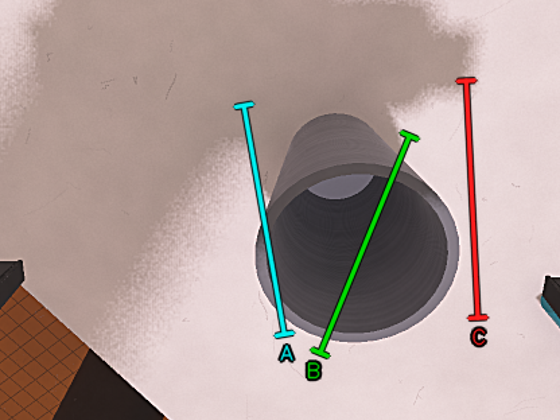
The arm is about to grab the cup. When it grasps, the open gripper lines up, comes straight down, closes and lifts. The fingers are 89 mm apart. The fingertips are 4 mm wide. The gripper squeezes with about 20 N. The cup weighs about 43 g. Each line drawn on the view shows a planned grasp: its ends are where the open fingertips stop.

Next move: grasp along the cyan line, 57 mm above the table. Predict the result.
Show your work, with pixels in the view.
Open fingertips: (243, 105) and (284, 334)
Way in: clear.
The fingers overlap it by 22 mm from their tips.
They meet a corner or a slope.
That's too steep for friction to hold.
Answer: It slips out as the fingers close.
